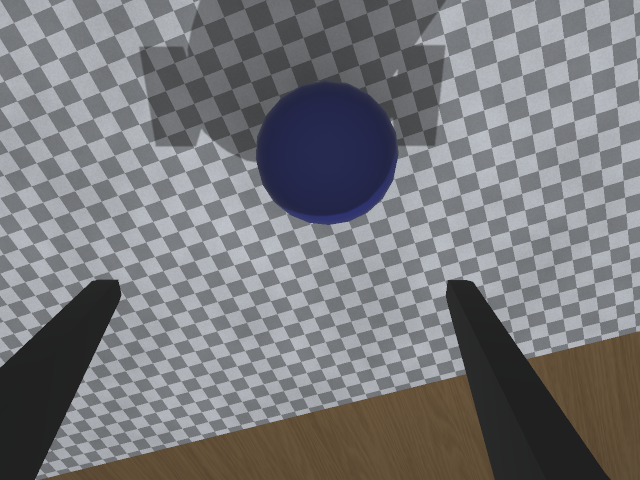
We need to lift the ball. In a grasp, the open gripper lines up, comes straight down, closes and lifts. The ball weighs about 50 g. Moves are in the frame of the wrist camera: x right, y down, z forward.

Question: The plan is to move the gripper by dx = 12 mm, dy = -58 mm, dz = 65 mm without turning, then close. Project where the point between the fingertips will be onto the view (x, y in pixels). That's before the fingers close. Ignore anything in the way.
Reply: [329, 101]

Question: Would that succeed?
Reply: No.
